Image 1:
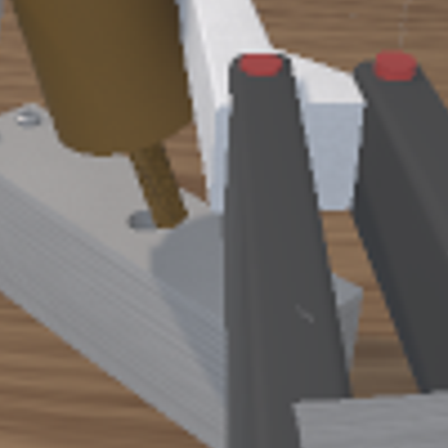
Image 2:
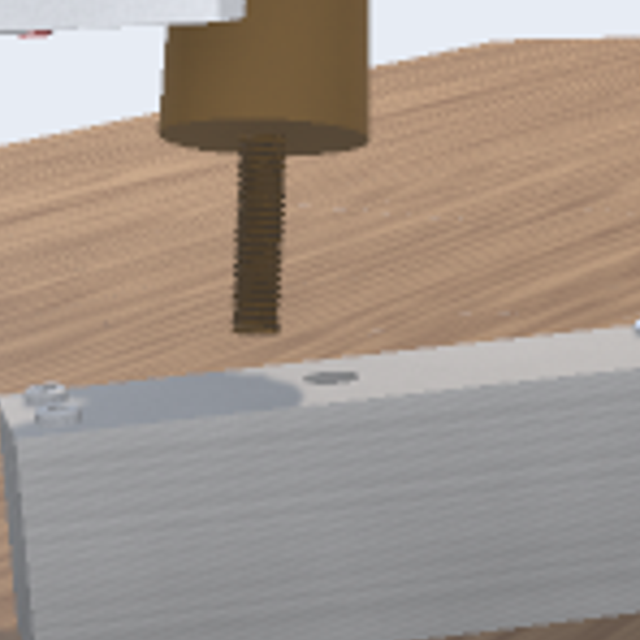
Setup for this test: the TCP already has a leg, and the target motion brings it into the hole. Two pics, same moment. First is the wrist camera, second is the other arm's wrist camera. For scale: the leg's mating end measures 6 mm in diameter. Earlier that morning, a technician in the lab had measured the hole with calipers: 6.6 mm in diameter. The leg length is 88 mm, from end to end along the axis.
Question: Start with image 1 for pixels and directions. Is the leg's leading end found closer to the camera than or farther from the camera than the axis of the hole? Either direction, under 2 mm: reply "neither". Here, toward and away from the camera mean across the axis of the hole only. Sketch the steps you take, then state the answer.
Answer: Image 1: bottom at (170, 218), hole at (145, 221)
Image 2: bottom at (255, 333), hole at (331, 377)
Let g be the gap along the axis, d the offset away from image 1's camera, and s the offset to the right in image 1
s ≈ 4.2 mm
In image 1 it looks 0.5 mm out along the axis: 0.82 g + 0.57 d - 0.01 s = 0.5
In image 2 it looks -8.5 mm across the axis (right is positive): 0.86 d - 0.52 s = -8.5
Solving: g = 5.8 mm, d = -7.3 mm
Answer: Closer

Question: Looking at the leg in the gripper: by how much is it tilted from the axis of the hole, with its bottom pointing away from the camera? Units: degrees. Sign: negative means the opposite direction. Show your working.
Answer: If it were straight, the leg would be seen about 56° from end-on
It's seen about 53° from end-on
Its rear end leans 56 - 53 = 3° closer to the camera, so its bottom points farther from the camera
Answer: 3

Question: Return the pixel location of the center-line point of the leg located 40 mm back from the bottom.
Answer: (98, 15)

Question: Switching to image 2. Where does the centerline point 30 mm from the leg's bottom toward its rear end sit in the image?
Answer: (265, 79)

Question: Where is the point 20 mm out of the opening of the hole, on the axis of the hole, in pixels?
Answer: (321, 208)

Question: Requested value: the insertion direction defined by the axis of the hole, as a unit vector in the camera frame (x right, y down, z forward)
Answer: [0.09, 0.97, 0.22]

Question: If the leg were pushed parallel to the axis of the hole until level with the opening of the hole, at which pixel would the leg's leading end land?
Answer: (258, 381)

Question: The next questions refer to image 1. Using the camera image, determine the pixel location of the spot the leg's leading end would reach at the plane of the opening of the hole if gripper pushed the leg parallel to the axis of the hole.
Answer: (169, 246)
